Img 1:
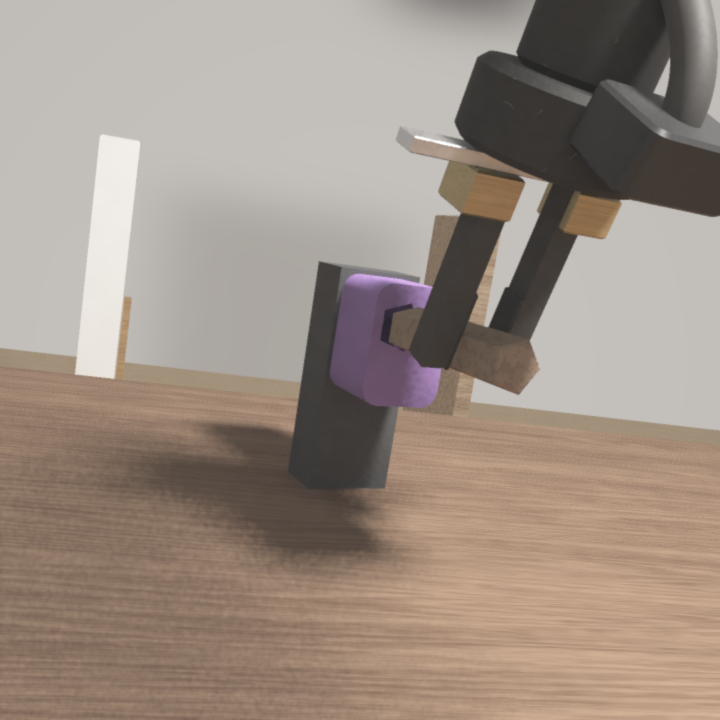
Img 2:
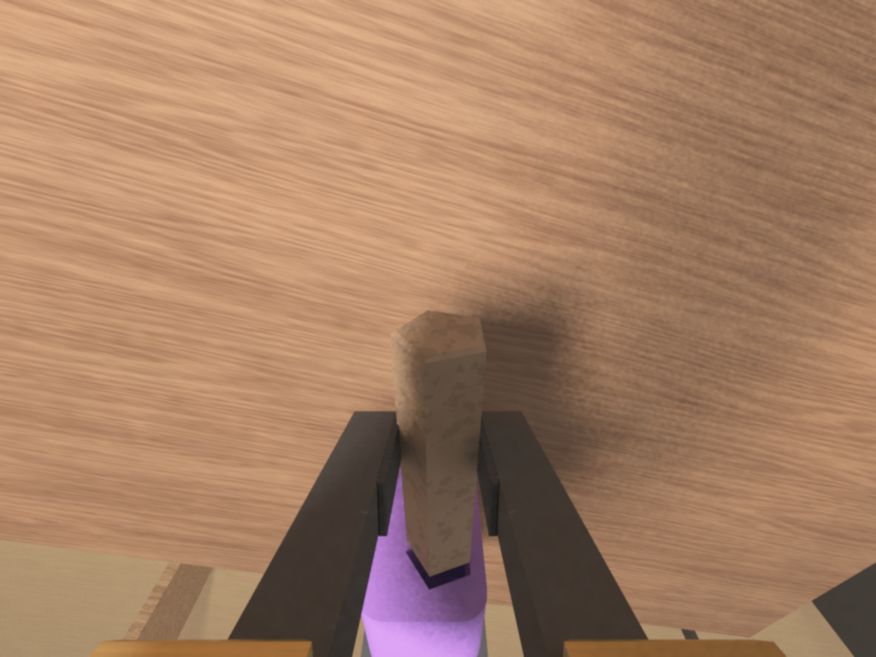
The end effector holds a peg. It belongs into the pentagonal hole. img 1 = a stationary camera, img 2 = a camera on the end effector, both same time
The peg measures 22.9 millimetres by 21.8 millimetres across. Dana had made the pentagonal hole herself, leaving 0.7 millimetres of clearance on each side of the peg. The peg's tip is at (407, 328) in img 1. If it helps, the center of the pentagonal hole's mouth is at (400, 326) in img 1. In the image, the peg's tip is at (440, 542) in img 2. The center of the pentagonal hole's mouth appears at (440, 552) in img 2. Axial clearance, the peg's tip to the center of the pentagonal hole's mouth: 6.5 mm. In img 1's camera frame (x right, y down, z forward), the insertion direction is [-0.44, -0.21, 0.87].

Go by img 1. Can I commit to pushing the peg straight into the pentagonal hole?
Yes. It's lined up and straight, so push it straight in.
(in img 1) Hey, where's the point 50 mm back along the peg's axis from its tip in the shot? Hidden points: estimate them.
(464, 348)
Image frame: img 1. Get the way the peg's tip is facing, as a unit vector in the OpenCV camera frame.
[-0.45, -0.21, 0.87]
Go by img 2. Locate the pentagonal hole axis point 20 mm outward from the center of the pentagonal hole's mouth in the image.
(440, 519)
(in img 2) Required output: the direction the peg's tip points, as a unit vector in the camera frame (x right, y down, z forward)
[0.00, 0.86, 0.51]
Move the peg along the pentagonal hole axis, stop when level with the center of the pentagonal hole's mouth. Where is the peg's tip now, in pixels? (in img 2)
(440, 552)
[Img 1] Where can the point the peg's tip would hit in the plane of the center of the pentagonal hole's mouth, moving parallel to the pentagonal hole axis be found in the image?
(400, 326)
